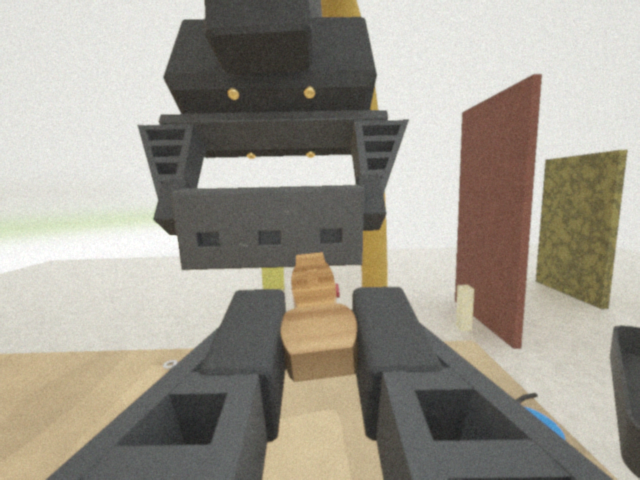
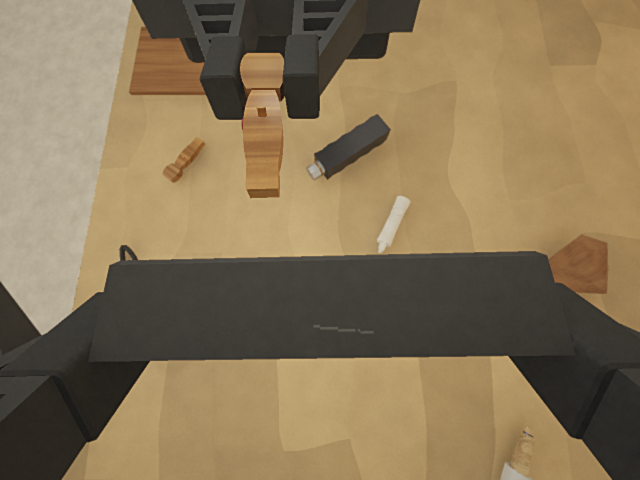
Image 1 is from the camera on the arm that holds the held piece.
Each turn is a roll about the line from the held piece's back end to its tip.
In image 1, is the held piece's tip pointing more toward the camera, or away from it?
Away
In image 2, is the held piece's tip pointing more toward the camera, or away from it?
Toward
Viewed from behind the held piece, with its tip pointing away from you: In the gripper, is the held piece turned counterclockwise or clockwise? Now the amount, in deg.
4° counterclockwise
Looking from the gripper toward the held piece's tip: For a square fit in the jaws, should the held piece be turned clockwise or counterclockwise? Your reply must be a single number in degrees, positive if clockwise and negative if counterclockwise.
4
